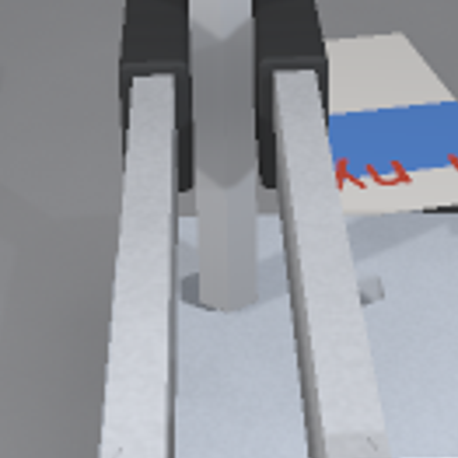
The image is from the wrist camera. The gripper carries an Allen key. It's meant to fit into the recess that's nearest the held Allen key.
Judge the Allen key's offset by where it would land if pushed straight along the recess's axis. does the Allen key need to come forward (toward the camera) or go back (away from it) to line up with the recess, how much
back, 1.5 mm
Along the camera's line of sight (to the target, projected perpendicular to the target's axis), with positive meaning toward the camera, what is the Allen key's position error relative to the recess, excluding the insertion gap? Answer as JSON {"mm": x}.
{"mm": 1.5}
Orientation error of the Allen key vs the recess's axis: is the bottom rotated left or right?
right
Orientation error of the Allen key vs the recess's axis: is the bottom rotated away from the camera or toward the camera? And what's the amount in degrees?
away, 1°
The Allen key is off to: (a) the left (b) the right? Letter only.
b
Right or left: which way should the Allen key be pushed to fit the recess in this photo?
It should be pushed to the left.
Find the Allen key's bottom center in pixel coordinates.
(228, 294)
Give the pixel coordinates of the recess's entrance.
(209, 289)
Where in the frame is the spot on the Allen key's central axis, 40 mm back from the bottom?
(220, 25)
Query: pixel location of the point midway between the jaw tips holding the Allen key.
(220, 45)
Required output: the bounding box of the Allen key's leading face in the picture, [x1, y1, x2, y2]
[204, 277, 253, 312]
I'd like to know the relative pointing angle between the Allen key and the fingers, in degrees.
90°
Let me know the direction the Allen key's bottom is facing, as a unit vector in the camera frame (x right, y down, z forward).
[0.02, 0.93, 0.36]
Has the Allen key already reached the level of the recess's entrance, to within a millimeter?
yes
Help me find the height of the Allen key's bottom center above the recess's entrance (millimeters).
0.3 mm
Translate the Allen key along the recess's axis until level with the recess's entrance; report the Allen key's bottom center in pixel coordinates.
(228, 296)
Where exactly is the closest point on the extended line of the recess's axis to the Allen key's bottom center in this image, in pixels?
(209, 287)
